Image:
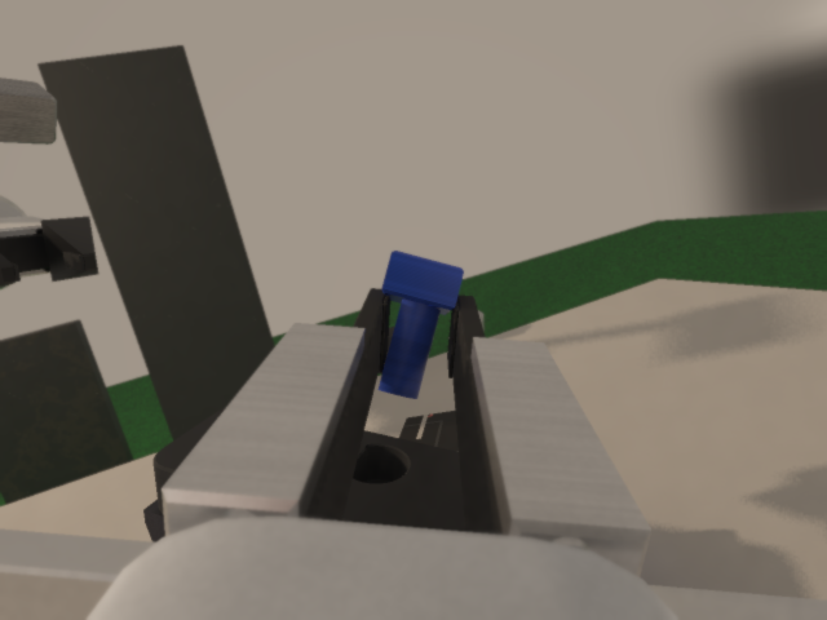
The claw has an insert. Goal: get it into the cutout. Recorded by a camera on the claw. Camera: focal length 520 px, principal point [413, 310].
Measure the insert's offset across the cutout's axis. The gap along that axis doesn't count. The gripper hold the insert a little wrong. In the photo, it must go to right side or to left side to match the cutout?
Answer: Left side

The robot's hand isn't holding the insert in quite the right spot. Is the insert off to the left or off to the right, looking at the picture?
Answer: It's off to the right.

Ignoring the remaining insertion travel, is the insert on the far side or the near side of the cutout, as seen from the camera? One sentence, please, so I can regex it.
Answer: It is on the far side.

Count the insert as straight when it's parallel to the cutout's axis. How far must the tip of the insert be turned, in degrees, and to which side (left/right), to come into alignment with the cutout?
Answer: 13 degrees, right

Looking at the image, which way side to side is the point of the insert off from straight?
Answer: Left

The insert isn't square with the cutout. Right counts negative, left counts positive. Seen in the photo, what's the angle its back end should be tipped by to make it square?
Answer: 13°

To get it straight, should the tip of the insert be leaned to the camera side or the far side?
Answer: Lean it 22° to the far side.
